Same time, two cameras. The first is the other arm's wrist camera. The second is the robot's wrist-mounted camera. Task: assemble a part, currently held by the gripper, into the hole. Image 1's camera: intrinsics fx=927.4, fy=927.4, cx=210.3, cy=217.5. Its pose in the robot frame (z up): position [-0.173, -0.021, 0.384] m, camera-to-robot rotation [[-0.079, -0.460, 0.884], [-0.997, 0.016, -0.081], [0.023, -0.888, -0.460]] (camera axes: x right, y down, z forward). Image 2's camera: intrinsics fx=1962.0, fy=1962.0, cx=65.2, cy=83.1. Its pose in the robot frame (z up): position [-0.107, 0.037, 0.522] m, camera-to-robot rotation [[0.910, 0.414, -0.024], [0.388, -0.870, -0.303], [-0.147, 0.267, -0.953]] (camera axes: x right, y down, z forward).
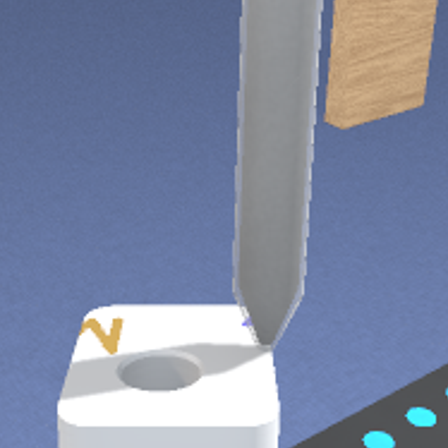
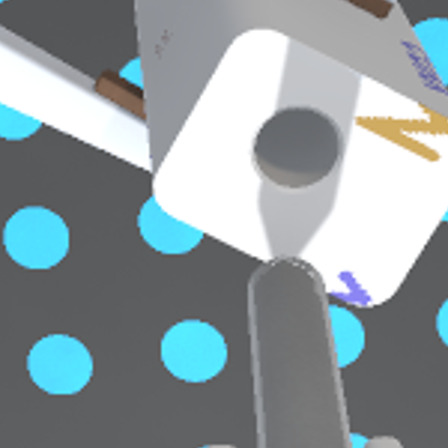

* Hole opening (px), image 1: (160, 369)
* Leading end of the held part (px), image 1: (265, 347)
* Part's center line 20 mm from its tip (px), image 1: (272, 190)
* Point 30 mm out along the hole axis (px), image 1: (155, 112)
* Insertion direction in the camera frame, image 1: [0.00, 0.95, 0.32]
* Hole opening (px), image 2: (297, 149)
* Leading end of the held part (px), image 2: (283, 264)
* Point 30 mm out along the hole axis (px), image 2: (331, 262)
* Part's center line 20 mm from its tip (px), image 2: (292, 344)
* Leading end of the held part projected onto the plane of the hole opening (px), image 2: (282, 263)
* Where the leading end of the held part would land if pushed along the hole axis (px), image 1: (265, 349)
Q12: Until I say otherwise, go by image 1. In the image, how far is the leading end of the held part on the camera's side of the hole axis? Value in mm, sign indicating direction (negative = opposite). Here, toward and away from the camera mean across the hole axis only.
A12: -5.2
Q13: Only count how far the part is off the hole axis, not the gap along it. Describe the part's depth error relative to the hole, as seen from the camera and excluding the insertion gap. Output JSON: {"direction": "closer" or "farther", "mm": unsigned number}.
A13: {"direction": "farther", "mm": 5.2}
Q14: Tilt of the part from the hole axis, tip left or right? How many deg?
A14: 1° left
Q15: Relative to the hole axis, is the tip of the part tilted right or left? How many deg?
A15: 1° left
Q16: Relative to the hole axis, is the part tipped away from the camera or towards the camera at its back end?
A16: Towards
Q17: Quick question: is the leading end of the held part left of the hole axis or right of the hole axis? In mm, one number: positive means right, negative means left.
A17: 12.3
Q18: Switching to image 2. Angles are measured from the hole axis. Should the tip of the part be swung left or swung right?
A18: It should be swung left.
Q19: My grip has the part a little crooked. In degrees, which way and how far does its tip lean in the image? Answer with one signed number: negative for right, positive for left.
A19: -3°
